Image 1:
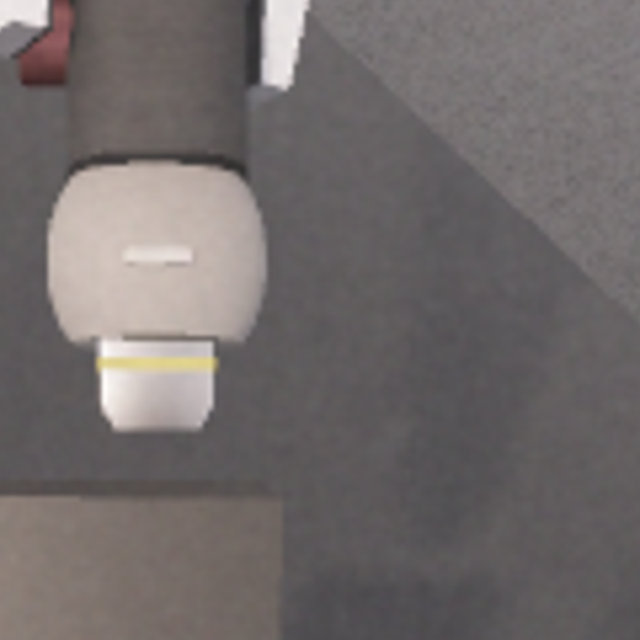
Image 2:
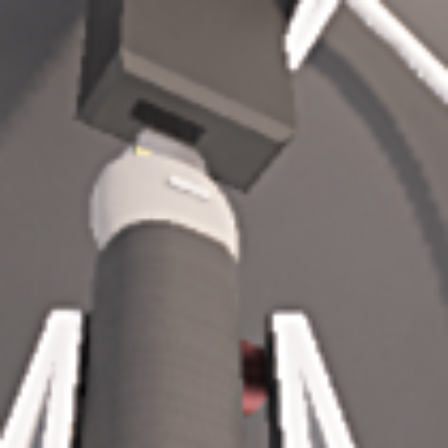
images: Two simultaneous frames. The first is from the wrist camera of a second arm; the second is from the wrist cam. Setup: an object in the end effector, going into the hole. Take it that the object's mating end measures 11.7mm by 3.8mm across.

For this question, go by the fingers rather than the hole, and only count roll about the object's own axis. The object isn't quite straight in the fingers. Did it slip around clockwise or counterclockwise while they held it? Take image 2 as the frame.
It slipped around clockwise, 29 degrees.
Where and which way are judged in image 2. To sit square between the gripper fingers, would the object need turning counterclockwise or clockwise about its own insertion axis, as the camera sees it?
Counterclockwise
